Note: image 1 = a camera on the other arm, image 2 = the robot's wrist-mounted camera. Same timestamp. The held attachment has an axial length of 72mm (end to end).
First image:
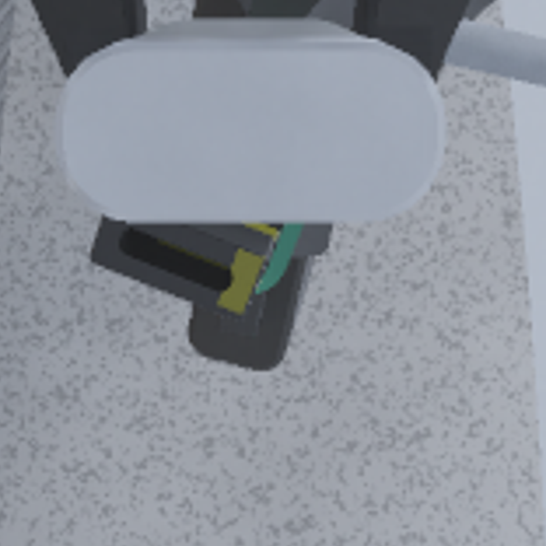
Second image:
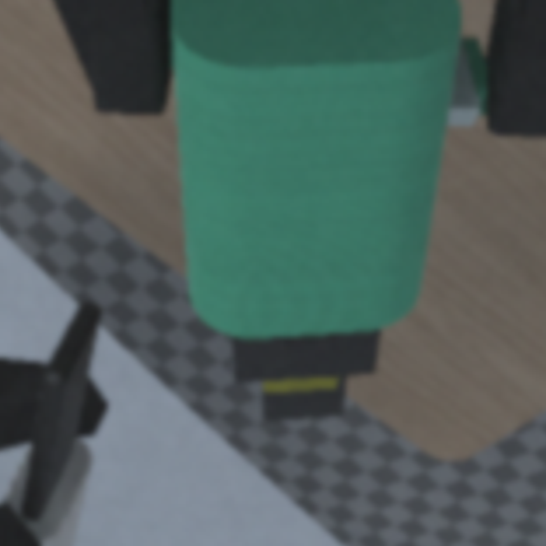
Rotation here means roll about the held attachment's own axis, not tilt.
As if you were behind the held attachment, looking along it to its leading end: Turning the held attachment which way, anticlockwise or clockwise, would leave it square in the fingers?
Clockwise

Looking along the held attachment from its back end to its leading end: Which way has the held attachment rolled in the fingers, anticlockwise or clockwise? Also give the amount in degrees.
8.5 deg anticlockwise

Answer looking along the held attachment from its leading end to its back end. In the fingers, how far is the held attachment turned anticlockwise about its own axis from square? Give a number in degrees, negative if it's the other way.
-8.5
